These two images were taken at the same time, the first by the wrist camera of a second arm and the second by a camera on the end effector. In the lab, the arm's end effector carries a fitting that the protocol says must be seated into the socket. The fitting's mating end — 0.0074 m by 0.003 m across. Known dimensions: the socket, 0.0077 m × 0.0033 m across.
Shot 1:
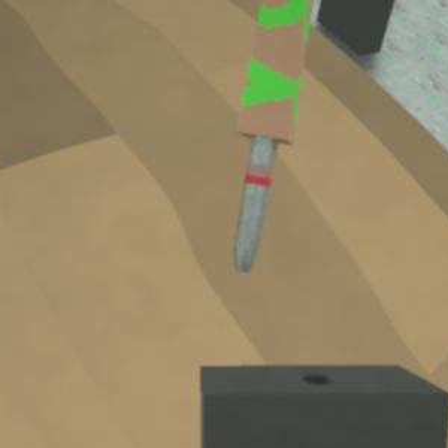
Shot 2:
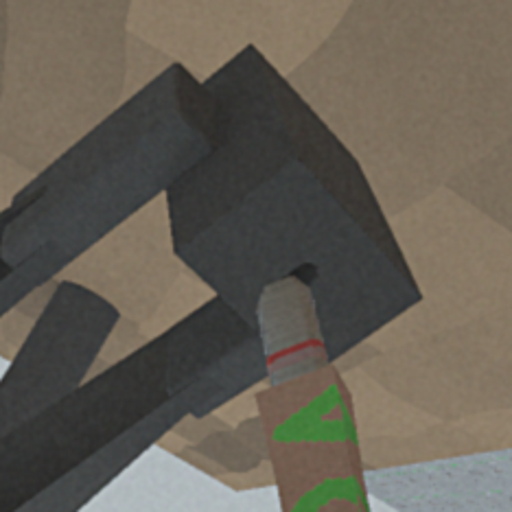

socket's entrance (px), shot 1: (317, 379)
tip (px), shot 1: (243, 270)
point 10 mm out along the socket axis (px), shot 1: (318, 306)
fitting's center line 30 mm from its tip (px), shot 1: (279, 55)
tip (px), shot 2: (280, 285)
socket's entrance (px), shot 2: (295, 281)
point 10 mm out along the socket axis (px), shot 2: (307, 320)
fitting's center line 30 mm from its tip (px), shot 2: (319, 475)
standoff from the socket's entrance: 15 mm
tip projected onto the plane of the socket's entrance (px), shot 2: (265, 229)
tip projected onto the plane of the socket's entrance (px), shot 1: (243, 376)
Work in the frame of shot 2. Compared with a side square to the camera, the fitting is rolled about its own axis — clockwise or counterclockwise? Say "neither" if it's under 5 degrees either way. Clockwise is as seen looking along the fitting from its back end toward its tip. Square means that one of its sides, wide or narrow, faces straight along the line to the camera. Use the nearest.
counterclockwise
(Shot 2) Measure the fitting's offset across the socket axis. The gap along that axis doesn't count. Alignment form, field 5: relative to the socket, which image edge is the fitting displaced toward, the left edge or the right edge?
Left edge
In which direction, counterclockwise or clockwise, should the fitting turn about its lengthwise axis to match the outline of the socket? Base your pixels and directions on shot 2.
counterclockwise
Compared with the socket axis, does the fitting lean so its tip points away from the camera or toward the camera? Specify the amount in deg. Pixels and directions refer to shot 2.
toward, 12 degrees
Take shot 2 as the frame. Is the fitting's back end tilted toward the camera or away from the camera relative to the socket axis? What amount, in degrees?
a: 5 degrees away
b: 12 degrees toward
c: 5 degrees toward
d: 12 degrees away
d
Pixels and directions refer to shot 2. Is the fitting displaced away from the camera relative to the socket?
No
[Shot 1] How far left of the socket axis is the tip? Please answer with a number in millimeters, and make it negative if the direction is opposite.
10
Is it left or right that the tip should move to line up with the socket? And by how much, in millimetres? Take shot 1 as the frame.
right, 10 mm
